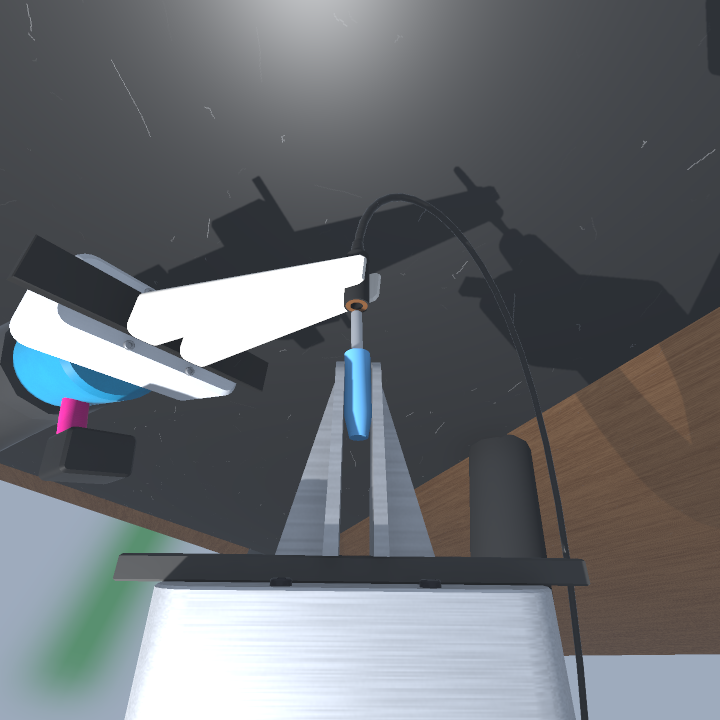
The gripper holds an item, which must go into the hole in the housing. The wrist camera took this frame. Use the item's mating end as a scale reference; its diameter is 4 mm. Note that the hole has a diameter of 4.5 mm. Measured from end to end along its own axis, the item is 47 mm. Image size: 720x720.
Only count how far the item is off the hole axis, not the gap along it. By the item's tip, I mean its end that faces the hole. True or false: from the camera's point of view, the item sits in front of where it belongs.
False

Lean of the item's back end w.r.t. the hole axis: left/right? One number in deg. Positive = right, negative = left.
2

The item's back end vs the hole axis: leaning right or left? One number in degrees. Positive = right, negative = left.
2

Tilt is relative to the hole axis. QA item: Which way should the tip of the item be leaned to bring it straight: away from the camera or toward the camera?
The tip should be leaned 3° toward the camera.

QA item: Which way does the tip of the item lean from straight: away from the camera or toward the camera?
The tip leans 3° away from the camera.

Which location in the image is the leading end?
(356, 312)

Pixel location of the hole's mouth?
(356, 305)

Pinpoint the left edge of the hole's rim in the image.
(350, 305)

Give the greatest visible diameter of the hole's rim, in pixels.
13 px

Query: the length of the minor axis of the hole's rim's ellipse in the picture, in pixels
7 px

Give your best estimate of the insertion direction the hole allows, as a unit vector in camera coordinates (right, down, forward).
[0.01, -0.89, 0.45]

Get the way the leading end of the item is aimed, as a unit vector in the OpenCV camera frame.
[-0.02, -0.87, 0.50]

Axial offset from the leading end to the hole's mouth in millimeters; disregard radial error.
1 mm

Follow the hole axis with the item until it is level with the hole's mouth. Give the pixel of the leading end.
(356, 309)

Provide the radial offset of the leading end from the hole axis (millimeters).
2 mm
